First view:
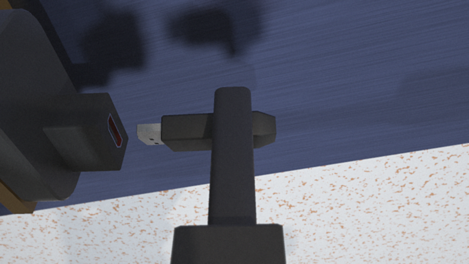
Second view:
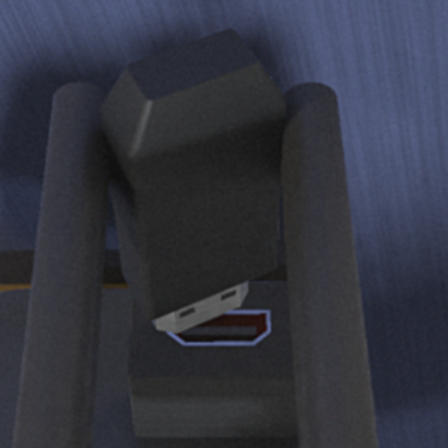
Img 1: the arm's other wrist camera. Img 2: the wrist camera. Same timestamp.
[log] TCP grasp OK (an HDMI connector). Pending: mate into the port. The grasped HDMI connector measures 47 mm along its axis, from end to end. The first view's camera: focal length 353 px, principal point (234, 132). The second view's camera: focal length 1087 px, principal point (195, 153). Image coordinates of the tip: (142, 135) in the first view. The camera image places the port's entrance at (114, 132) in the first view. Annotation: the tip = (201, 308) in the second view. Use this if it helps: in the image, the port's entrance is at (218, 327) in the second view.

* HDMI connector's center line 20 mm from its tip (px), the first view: (198, 133)
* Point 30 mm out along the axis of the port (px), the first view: (194, 129)
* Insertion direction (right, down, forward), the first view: [-1.00, 0.04, 0.04]
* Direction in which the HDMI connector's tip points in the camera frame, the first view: [-1.00, 0.05, 0.06]
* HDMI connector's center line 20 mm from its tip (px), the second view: (198, 220)
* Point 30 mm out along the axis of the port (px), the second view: (219, 203)
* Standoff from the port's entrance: 11.9 mm
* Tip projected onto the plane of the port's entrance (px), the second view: (202, 352)
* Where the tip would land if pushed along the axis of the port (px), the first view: (110, 137)

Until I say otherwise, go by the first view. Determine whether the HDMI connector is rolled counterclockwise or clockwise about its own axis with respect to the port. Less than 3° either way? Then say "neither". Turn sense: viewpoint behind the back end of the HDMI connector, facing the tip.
Counterclockwise

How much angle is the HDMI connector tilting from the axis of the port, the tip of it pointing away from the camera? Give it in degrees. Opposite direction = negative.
1

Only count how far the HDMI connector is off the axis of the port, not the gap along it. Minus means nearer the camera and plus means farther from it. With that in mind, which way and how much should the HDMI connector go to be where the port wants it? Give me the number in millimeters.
+4.6 mm

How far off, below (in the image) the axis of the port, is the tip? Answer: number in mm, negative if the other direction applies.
1.5

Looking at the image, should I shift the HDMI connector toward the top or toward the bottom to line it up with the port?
Shift it toward the top of the image.

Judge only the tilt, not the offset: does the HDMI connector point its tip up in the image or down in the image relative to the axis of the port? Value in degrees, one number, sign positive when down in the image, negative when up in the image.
1

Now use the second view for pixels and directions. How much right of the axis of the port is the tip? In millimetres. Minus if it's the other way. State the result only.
-2.4

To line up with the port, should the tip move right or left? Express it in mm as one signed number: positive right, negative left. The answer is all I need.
2.4
